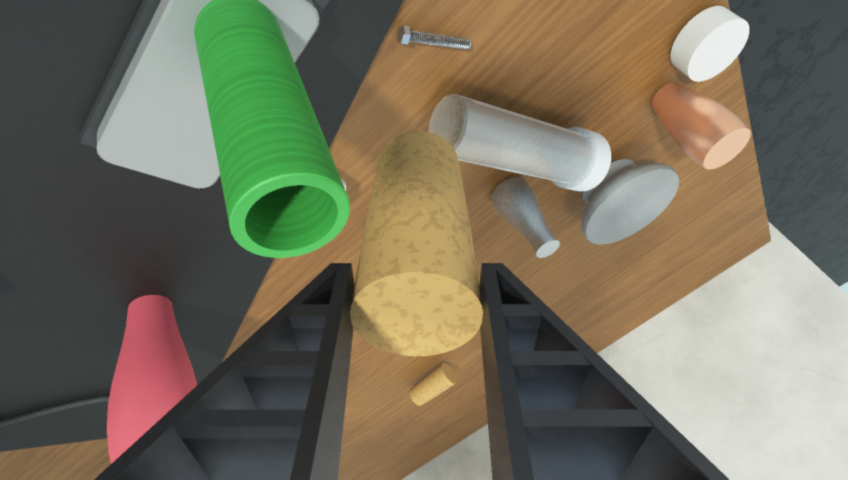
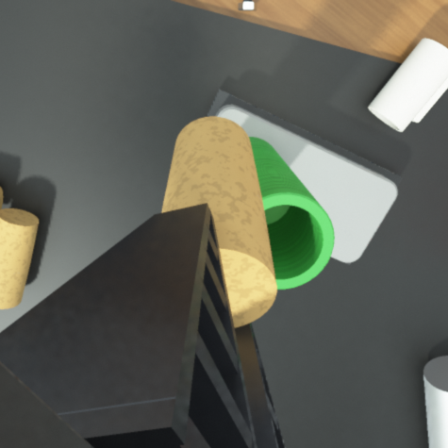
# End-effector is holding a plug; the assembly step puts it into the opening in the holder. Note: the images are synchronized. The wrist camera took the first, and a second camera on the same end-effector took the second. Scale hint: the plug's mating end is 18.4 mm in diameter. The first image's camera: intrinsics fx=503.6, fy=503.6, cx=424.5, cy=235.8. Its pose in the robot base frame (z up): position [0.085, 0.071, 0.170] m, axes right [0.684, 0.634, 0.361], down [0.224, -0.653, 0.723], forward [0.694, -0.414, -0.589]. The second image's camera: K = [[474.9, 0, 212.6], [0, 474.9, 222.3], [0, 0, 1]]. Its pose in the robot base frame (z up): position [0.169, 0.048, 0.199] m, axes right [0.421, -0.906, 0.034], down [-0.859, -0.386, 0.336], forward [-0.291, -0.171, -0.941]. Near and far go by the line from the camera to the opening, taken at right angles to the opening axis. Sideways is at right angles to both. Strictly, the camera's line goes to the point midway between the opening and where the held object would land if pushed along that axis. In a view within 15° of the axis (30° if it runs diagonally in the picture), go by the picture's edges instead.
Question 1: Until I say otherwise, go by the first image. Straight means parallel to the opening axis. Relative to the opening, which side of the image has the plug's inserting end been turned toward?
Right
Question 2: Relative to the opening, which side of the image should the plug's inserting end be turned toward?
Left
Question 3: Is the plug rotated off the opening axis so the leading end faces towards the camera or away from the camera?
away
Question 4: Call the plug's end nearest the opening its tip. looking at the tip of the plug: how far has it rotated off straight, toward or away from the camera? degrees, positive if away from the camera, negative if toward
+12.6°
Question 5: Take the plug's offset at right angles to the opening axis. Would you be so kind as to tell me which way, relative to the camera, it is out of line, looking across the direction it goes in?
Toward the camera
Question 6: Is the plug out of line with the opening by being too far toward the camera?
Yes
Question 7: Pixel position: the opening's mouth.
(292, 219)
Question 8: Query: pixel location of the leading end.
(418, 166)
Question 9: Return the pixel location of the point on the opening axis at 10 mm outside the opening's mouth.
(303, 255)
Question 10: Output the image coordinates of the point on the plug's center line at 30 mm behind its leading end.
(417, 272)
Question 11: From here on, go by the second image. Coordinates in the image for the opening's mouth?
(283, 243)
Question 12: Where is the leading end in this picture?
(213, 150)
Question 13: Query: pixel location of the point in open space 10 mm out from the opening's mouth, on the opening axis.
(291, 260)
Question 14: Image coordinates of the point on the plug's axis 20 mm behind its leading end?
(213, 211)
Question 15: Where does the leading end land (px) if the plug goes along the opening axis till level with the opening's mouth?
(212, 147)
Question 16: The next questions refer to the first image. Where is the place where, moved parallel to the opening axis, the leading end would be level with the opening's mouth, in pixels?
(413, 156)
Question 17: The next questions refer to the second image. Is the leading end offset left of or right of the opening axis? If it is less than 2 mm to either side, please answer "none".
left
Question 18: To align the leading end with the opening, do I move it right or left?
right
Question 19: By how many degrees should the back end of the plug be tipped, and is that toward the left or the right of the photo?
9.6°, toward the right.
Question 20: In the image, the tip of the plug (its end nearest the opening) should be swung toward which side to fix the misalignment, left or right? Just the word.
left
